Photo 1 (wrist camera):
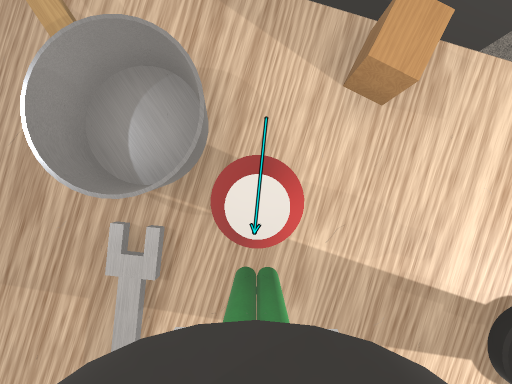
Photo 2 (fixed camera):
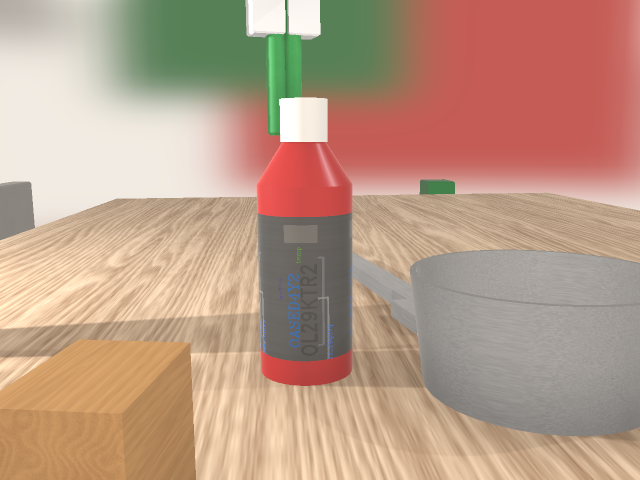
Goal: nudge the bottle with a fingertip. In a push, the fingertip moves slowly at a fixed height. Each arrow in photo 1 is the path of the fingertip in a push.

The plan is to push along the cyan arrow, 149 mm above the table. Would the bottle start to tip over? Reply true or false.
true
